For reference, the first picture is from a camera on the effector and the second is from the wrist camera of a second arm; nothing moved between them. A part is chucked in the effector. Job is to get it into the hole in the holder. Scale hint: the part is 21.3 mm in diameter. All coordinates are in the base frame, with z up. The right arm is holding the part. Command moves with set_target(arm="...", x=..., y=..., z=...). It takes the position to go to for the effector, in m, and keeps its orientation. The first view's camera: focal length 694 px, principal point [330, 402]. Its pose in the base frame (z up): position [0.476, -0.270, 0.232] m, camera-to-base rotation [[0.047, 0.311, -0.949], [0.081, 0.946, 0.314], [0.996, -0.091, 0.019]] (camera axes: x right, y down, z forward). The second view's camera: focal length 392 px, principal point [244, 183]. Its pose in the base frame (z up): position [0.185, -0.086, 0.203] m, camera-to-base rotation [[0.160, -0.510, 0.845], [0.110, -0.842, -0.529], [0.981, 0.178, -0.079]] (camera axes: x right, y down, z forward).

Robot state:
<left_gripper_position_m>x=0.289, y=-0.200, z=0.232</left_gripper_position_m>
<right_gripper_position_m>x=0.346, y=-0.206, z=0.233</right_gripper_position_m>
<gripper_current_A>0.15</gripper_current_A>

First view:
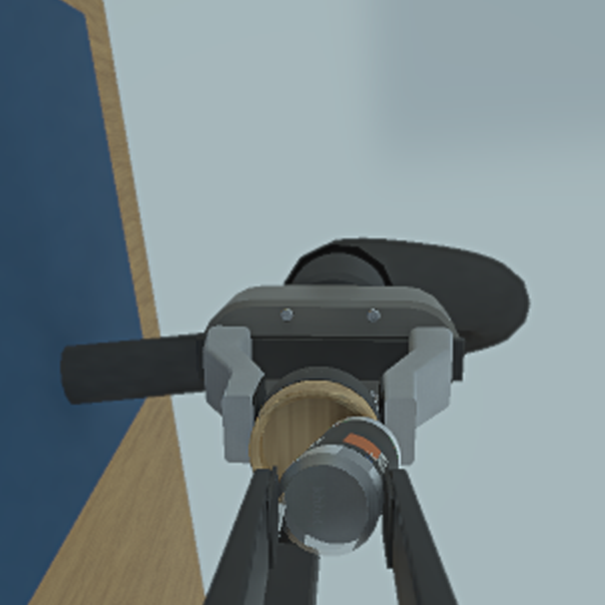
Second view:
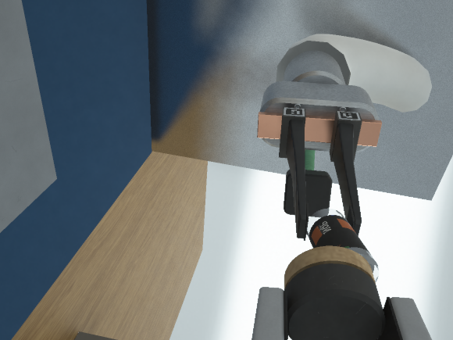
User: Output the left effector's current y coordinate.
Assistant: -0.200

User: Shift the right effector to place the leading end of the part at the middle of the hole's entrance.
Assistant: set_target(arm="right", x=0.343, y=-0.206, z=0.221)
